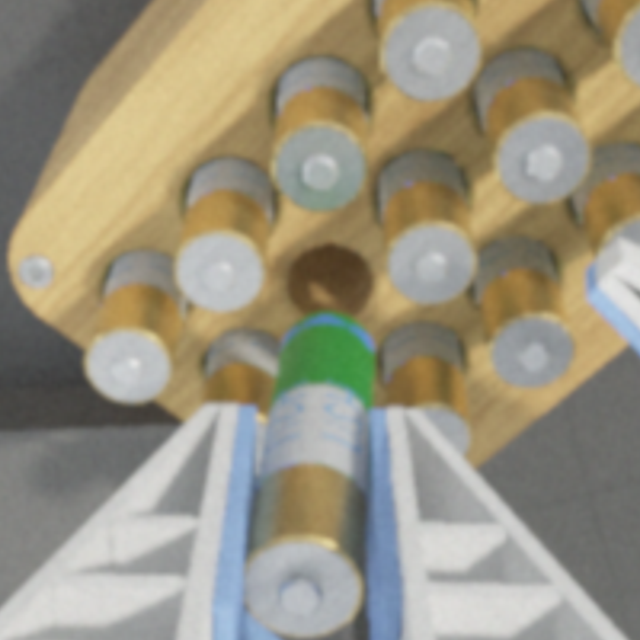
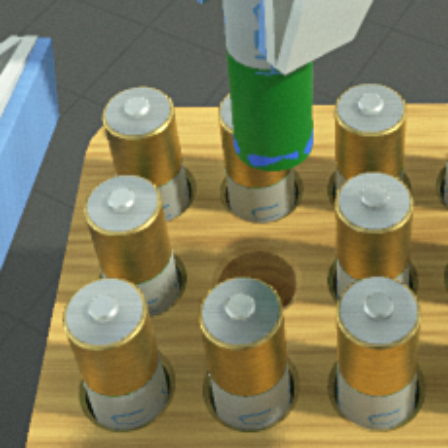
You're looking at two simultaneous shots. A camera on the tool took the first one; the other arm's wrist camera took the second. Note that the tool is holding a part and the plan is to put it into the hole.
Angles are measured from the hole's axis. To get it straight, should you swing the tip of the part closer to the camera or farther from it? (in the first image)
closer
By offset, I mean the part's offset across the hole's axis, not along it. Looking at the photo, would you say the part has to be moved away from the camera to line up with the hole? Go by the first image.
Yes
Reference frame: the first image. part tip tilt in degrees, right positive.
3
